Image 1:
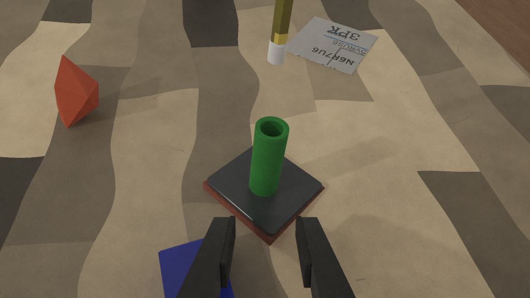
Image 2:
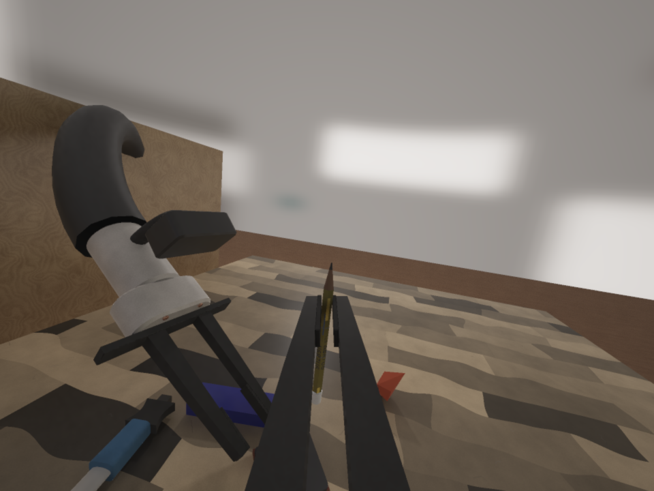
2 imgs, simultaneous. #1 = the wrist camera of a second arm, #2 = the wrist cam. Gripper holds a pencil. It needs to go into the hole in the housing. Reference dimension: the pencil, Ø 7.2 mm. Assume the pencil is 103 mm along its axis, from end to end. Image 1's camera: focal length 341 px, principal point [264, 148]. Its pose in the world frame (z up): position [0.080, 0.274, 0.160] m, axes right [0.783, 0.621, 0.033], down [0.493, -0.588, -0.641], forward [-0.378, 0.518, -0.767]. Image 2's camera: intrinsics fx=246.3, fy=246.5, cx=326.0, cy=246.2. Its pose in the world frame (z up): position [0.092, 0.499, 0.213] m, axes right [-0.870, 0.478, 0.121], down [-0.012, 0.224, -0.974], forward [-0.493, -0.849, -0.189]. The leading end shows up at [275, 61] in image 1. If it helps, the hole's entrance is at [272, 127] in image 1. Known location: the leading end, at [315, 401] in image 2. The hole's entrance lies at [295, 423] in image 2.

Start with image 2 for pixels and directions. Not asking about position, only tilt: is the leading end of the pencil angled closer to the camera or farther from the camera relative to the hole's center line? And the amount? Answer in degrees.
1° closer
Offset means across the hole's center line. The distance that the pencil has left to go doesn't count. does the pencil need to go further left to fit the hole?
yes
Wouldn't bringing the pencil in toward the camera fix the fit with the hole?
No
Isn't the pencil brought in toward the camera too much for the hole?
Yes
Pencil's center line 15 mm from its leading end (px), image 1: [280, 29]
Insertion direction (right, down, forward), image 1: [-0.10, 0.69, 0.71]
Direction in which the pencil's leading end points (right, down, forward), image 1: [-0.10, 0.64, 0.76]
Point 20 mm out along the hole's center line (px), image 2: [299, 402]
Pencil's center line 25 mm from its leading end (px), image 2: [319, 371]
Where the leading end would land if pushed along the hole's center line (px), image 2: [310, 429]
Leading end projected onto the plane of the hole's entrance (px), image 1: [268, 111]
